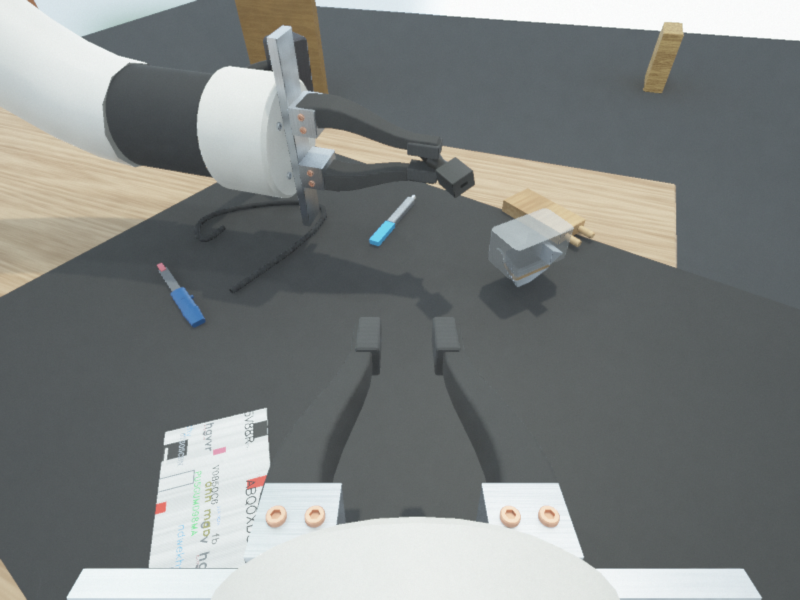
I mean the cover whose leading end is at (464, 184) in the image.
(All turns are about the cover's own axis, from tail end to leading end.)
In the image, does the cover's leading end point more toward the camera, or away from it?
toward
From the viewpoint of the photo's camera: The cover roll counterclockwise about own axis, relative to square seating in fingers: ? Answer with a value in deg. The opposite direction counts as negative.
18
